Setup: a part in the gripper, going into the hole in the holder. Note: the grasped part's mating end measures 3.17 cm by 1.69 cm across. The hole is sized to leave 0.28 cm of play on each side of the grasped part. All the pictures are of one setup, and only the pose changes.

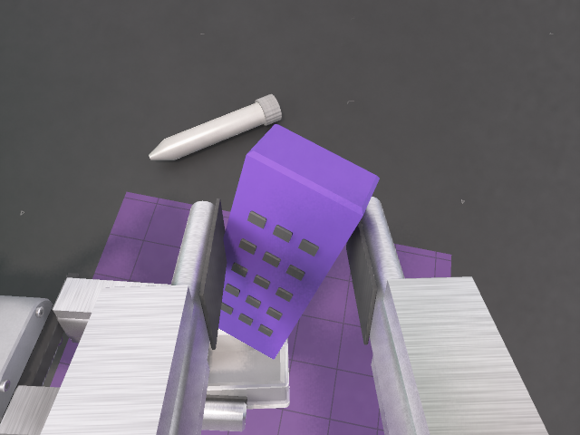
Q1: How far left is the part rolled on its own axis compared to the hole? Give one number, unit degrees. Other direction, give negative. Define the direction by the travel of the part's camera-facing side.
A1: 25.4

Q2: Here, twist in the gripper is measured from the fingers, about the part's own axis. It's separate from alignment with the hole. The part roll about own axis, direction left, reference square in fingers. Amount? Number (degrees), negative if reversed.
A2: 25.2

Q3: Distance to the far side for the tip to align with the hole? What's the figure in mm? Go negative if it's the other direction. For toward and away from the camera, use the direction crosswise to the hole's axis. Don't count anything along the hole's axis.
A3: 1.9

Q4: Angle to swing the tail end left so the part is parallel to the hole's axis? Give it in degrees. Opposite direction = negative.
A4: 16.8

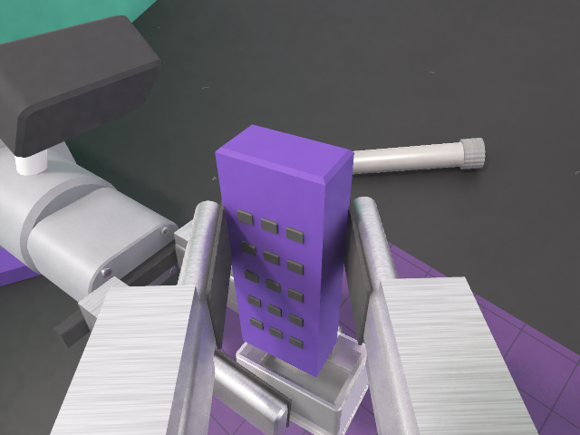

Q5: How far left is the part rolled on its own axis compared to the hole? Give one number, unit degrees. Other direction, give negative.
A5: -2.0

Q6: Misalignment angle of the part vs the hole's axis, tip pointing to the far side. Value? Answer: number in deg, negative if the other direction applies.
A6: 2.0

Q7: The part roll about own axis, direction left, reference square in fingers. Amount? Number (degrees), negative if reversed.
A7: 31.2

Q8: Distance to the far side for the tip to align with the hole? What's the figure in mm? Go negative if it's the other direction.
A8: -3.5

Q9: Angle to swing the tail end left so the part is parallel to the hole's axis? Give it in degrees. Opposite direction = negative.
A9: 1.8
